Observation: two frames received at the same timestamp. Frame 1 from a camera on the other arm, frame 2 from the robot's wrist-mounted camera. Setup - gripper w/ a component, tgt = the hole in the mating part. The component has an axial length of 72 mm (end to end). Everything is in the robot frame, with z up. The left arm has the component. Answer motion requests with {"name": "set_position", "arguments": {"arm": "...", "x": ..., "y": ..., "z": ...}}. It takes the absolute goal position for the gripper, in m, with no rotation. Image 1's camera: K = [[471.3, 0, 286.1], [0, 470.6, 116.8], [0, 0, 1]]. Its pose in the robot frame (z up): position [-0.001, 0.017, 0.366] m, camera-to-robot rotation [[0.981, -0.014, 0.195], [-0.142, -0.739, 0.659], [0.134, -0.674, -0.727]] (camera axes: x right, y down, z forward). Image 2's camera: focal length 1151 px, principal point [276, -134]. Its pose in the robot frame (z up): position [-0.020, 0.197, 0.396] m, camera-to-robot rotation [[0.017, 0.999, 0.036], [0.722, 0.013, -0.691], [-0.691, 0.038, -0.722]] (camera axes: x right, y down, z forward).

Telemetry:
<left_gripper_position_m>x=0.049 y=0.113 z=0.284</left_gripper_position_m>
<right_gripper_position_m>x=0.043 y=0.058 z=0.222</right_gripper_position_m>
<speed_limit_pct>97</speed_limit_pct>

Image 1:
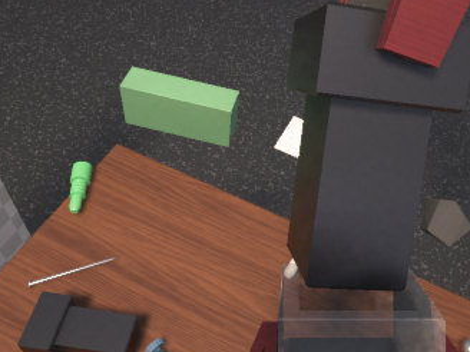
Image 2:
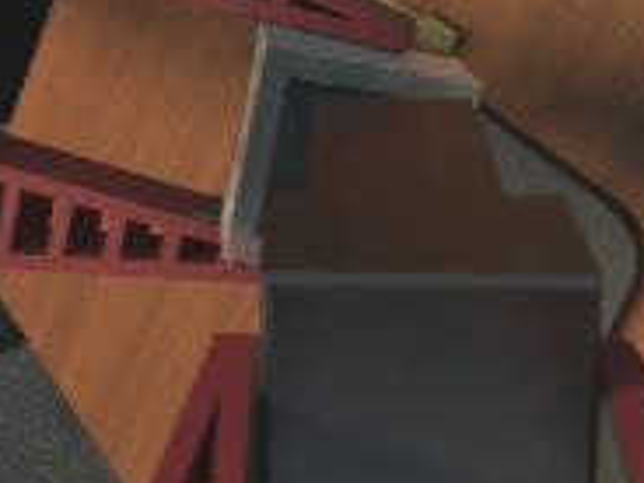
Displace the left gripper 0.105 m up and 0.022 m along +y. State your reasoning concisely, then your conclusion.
Now at x=0.049 y=0.113 z=0.284
Move by x=0.000 y=0.022 z=0.105
x: 0.049 + 0.000 = 0.049
y: 0.113 + 0.022 = 0.135
z: 0.284 + 0.105 = 0.389
Answer: {"name": "set_position", "arguments": {"arm": "left", "x": 0.049, "y": 0.135, "z": 0.389}}

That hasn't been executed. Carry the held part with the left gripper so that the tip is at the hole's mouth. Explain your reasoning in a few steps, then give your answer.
Now at x=0.049 y=0.113 z=0.284
Move by x=0.001 y=-0.006 z=0.003
x: 0.049 + 0.001 = 0.050
y: 0.113 - 0.006 = 0.107
z: 0.284 + 0.003 = 0.287
Answer: {"name": "set_position", "arguments": {"arm": "left", "x": 0.050, "y": 0.107, "z": 0.287}}
